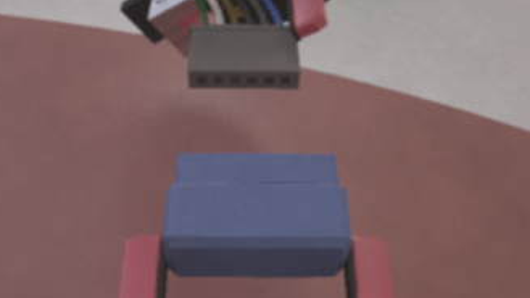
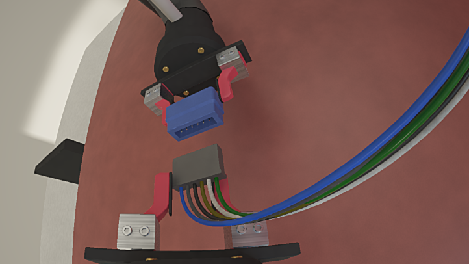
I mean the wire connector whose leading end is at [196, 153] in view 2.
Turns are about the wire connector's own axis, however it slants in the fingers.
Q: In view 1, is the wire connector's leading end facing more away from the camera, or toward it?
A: toward

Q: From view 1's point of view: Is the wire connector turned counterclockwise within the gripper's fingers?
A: no
